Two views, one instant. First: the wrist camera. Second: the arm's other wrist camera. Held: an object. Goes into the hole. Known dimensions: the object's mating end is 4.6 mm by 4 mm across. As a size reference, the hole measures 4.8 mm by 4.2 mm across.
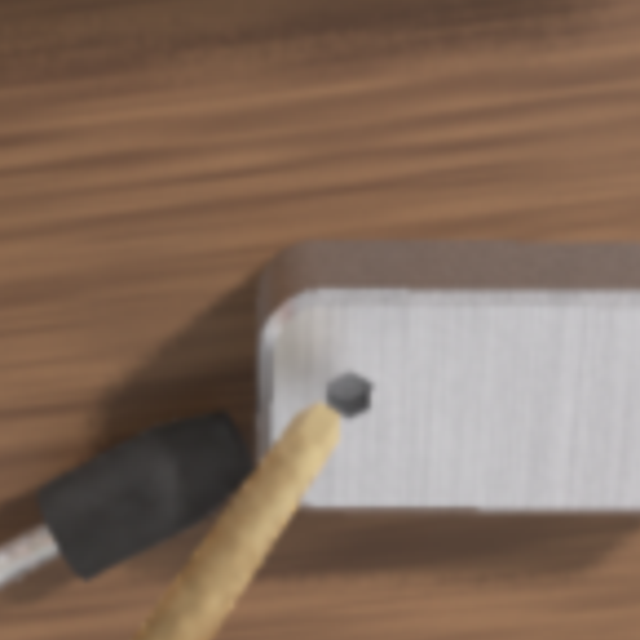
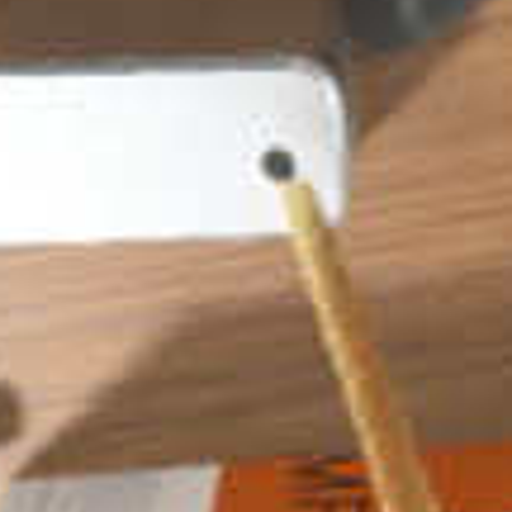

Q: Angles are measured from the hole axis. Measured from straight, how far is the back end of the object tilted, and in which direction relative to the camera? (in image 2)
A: 4.6°, toward the camera
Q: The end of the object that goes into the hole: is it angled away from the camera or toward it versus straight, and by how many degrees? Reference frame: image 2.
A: Away from the camera, 4.6°
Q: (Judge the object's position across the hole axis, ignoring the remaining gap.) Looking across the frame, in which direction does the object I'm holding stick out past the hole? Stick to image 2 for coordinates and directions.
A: To the right.
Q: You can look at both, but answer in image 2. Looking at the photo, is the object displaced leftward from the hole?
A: No
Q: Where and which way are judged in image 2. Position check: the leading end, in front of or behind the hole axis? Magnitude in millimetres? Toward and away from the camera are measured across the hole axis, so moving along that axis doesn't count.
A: in front, 1.3 mm
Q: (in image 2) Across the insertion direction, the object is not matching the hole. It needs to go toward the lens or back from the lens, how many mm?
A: Back from the lens, 1.3 mm.
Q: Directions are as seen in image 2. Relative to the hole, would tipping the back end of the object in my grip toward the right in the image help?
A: No
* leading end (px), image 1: (319, 425)
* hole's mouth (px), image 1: (349, 395)
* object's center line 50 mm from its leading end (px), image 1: (177, 631)
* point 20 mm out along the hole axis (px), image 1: (361, 463)
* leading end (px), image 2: (298, 194)
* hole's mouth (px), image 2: (278, 165)
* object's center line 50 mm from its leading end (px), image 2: (378, 419)
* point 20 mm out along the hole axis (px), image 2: (262, 243)
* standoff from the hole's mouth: 8.5 mm
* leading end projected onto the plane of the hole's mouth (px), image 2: (304, 162)
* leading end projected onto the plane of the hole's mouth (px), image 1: (315, 397)
